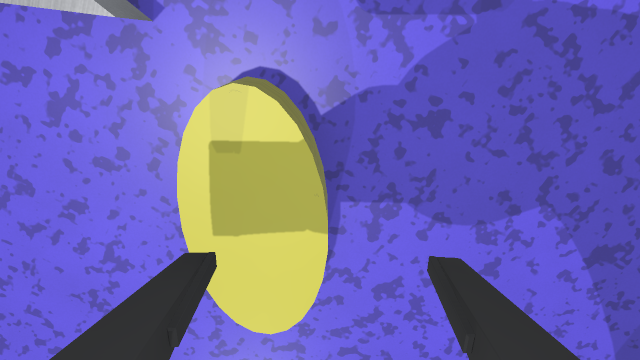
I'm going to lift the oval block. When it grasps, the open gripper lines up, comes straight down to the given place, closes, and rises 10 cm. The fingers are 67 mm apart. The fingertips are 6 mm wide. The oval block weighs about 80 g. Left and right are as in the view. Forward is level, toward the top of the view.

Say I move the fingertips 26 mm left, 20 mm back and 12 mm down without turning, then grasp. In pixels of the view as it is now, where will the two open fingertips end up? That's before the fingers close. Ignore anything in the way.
(160, 286) and (341, 290)

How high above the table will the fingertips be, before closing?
26 mm

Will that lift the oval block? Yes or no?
No
